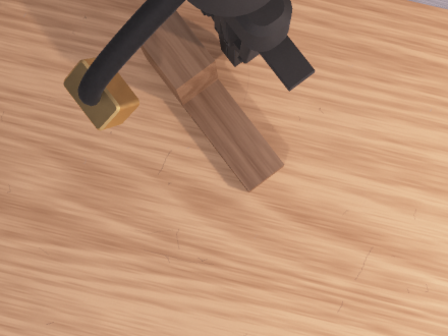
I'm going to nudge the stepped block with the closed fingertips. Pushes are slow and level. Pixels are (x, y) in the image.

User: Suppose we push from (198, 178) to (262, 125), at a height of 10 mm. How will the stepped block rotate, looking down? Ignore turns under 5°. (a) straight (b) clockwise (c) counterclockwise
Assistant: c
